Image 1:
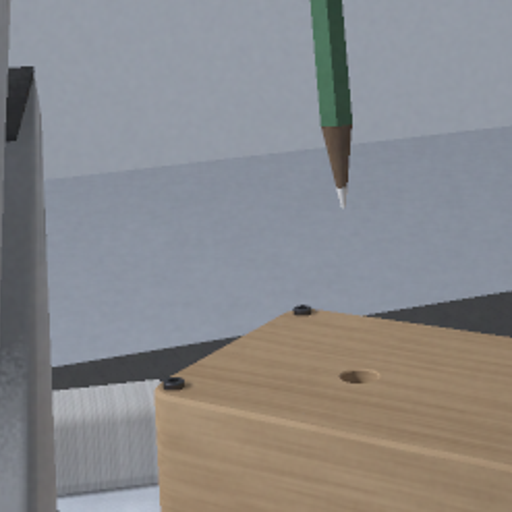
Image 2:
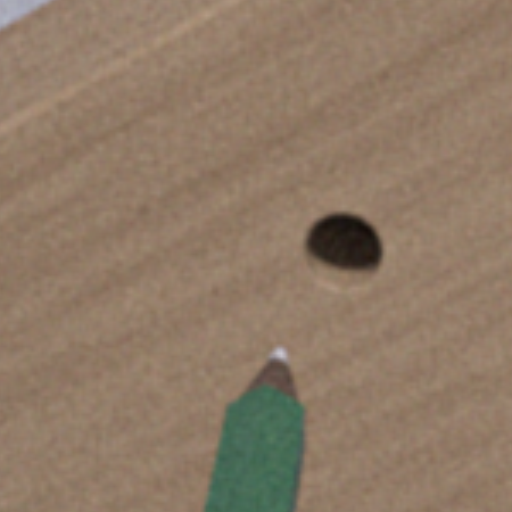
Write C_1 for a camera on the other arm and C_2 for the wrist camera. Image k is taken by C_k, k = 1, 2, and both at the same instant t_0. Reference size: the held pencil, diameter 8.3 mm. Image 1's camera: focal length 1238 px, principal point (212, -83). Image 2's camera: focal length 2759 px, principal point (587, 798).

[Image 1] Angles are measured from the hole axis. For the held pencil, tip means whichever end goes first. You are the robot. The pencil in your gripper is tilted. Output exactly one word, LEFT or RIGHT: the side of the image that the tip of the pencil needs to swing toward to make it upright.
LEFT
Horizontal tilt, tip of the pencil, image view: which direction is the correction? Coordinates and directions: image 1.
Left
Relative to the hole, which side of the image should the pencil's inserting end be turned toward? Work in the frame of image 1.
Left
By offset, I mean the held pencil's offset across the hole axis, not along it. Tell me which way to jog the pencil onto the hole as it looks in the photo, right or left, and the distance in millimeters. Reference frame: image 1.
Right, 1.6 millimeters
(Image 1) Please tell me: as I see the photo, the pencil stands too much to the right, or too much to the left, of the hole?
Too much to the left
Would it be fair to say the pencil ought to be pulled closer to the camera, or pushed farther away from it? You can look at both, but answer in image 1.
pushed
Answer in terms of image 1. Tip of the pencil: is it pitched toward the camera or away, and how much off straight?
Toward, 2°
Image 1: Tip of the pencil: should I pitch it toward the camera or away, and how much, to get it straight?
Away, 2°
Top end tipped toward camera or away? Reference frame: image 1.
away
